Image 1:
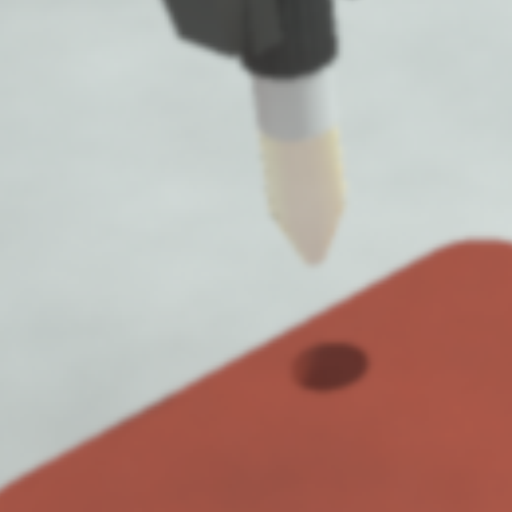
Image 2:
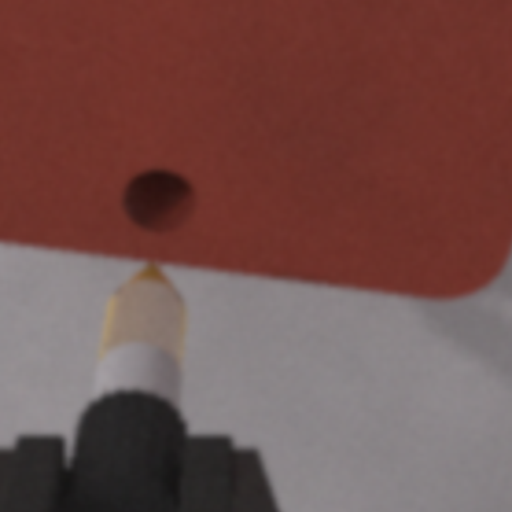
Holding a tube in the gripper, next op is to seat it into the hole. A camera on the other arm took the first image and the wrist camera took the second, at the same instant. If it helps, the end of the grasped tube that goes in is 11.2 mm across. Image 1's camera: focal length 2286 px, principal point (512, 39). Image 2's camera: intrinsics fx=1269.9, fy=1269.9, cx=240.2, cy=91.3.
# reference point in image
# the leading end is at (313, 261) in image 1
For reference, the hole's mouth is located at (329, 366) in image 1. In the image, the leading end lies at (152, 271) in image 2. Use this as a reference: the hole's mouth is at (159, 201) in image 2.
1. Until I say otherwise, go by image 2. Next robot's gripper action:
It's lined up and straight, so guide it straight in.
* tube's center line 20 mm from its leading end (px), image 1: (299, 145)
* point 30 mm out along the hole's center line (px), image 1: (308, 199)
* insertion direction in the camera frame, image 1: [0.06, 0.87, 0.49]
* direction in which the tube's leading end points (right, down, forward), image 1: [0.06, 0.87, 0.48]
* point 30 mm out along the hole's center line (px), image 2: (146, 314)
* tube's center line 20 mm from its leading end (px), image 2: (141, 357)
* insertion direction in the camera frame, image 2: [0.00, -0.45, 0.89]
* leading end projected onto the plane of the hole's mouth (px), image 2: (159, 203)
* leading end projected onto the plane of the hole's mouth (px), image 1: (326, 365)
